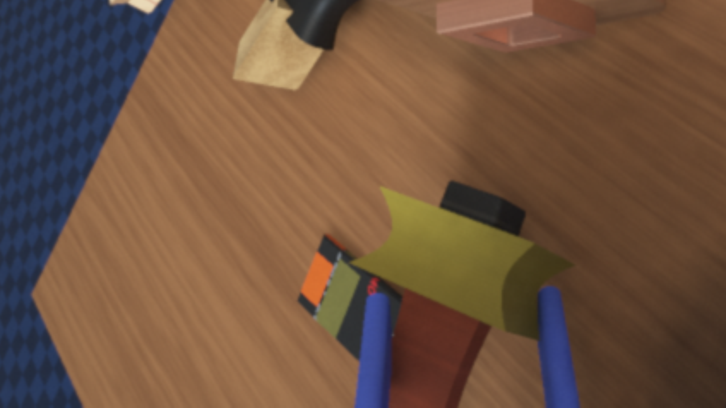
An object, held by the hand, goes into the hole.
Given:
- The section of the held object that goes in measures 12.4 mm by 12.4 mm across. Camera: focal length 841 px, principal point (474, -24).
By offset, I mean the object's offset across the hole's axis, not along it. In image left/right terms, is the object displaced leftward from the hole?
Yes

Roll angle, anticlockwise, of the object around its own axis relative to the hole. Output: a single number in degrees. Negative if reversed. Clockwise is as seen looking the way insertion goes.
-11

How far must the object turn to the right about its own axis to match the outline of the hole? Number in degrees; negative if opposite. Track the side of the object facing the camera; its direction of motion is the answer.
-11

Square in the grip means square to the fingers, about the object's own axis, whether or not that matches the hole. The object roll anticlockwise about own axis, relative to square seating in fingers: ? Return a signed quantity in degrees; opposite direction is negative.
+28

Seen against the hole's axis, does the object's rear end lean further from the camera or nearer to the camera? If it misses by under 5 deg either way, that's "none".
none

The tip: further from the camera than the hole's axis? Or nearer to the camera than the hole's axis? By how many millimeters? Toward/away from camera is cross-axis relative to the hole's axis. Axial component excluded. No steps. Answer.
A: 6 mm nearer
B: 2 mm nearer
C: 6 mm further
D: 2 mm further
C

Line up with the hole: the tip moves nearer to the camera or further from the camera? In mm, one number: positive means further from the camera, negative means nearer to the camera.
-6

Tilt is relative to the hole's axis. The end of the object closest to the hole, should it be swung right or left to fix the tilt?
It should be swung left.

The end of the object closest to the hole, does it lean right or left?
It leans right.

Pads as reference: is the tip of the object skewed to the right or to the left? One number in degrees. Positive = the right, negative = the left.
+23
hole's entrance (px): (517, 35)
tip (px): (488, 195)
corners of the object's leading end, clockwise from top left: (449, 179), (502, 197), (527, 212), (475, 194)
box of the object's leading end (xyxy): [449, 179, 527, 212]
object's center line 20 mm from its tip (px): (449, 302)
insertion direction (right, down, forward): [0.00, -0.95, 0.31]
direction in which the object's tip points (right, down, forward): [0.36, -0.88, 0.31]
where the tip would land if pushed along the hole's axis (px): (487, 42)
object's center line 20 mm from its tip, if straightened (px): (489, 309)
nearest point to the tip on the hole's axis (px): (520, 193)
